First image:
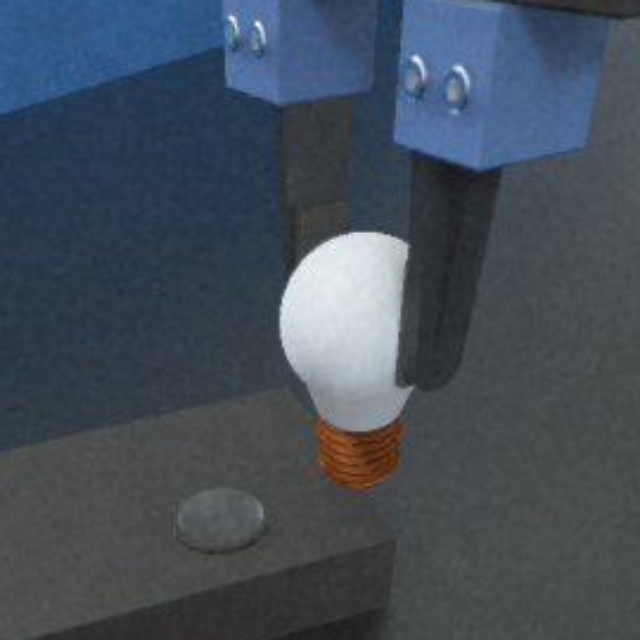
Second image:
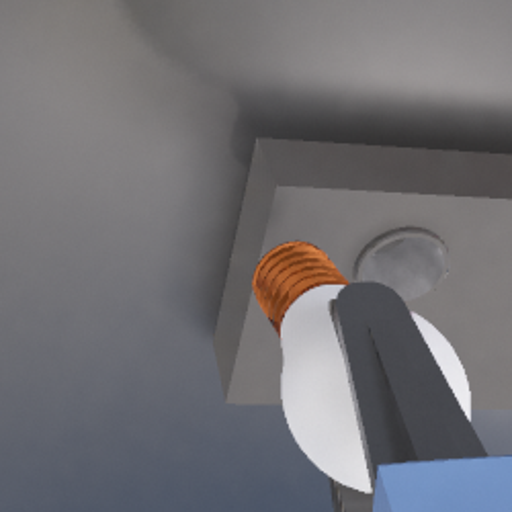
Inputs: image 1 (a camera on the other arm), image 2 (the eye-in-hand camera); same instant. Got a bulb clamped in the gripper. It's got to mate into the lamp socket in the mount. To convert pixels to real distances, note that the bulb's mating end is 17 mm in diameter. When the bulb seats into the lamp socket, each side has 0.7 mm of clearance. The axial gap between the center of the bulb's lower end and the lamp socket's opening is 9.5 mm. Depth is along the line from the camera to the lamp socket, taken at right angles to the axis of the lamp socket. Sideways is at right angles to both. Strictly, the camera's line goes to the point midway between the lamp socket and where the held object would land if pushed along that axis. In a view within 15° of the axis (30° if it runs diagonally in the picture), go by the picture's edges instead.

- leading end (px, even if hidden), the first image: (358, 460)
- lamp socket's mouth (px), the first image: (220, 515)
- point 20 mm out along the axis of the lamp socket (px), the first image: (213, 437)
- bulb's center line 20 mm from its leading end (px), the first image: (359, 387)
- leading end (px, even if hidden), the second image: (290, 275)
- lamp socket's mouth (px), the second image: (403, 270)
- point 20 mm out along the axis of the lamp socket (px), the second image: (441, 336)
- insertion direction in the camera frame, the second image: [-0.08, -0.46, 0.89]
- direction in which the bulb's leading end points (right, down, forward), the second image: [-0.19, -0.31, 0.93]
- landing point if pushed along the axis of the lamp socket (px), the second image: (279, 246)
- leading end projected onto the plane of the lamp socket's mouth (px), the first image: (356, 496)
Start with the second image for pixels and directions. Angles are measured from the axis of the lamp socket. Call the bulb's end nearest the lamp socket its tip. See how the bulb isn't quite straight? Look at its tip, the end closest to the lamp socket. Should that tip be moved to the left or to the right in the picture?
Right
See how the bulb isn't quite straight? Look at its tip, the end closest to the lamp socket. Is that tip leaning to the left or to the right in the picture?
Left
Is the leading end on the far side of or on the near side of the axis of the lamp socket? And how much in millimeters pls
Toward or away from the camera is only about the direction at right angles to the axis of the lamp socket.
20.5 mm to the near side
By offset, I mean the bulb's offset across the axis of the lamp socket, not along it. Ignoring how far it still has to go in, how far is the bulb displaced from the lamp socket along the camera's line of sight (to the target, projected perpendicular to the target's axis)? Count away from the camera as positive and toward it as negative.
-20.5 mm
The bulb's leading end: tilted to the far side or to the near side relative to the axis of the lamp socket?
far side
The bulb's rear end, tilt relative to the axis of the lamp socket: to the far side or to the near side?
near side
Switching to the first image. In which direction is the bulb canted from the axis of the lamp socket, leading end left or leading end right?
right
